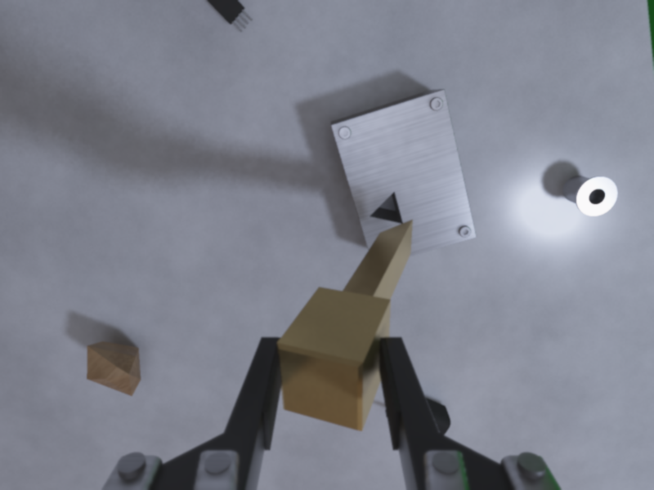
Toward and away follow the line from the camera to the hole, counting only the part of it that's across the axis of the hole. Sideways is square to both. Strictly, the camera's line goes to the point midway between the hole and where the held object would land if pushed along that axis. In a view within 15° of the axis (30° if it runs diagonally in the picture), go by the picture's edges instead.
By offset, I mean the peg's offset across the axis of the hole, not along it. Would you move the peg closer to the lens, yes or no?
Yes
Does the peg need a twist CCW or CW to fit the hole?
It needs a 17° twist CCW.
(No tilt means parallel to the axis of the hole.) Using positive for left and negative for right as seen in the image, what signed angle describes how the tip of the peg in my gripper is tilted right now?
-21°
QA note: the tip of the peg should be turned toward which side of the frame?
Left
